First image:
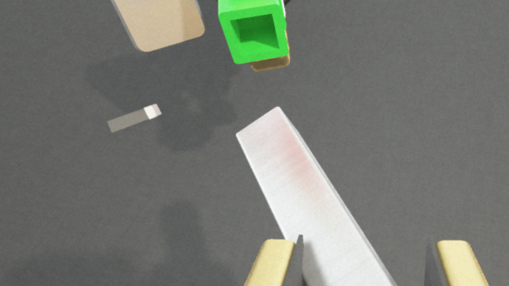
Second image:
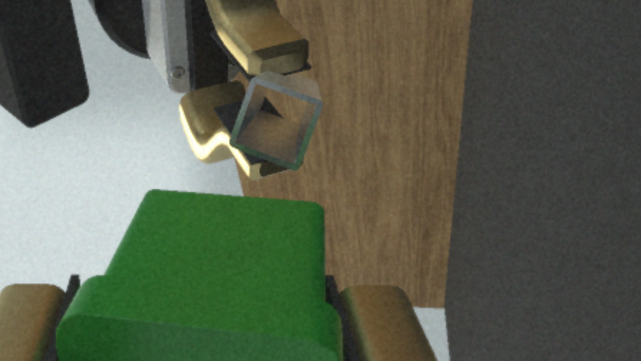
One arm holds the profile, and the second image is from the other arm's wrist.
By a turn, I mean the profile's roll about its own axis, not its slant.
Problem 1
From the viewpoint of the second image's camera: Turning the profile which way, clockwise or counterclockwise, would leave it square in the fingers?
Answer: counterclockwise

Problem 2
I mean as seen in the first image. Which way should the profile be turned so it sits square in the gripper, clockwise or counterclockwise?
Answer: clockwise

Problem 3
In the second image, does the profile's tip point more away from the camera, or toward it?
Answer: toward

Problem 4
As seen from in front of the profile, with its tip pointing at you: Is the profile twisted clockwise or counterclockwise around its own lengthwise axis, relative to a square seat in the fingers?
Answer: clockwise
